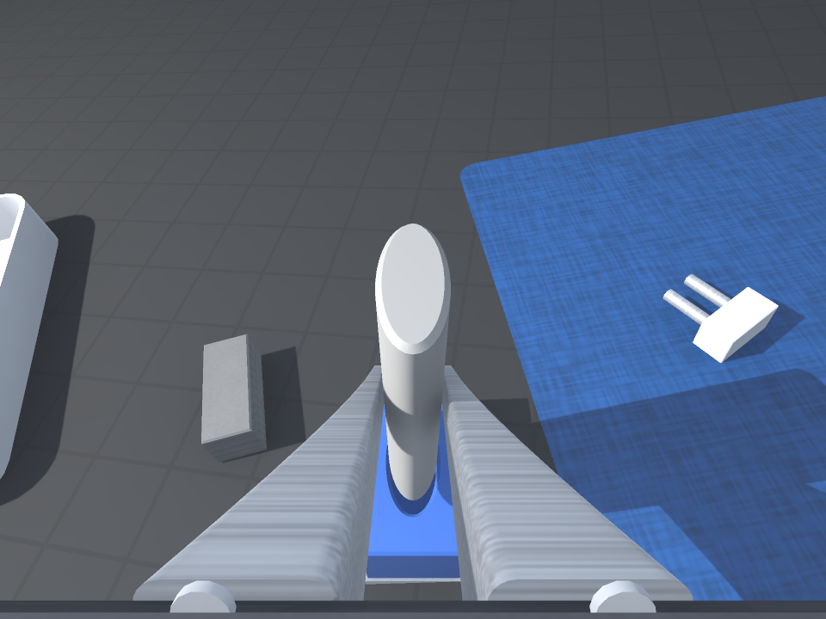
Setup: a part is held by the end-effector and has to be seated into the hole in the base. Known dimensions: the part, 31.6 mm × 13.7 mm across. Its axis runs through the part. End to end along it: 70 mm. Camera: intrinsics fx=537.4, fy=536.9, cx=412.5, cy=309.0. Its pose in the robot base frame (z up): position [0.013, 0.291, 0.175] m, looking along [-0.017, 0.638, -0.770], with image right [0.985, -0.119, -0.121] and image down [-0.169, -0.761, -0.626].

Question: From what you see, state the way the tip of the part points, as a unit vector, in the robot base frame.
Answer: [-0.12, 0.01, -0.99]
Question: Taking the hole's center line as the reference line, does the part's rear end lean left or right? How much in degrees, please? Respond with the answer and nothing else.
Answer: 0°
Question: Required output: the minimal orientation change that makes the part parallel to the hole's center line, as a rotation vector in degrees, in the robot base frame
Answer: [0, 0, 0]
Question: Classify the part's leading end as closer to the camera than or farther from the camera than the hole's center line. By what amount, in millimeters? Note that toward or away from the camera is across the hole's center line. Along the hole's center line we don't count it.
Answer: 0.1 mm farther
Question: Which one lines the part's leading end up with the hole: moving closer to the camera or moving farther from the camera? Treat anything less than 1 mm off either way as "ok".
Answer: ok
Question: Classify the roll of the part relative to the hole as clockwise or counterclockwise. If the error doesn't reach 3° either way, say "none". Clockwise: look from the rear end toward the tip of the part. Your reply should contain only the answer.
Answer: none
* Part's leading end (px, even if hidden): (413, 445)
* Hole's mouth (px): (413, 458)
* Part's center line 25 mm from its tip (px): (413, 401)
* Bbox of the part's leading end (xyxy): [392, 401, 433, 496]
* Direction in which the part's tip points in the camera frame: [0.00, 0.63, 0.78]
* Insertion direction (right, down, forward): [0.00, 0.63, 0.78]
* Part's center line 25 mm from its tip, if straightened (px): (413, 401)
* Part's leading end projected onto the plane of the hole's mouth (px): (413, 458)
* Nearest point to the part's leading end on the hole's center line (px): (413, 446)
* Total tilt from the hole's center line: 0°
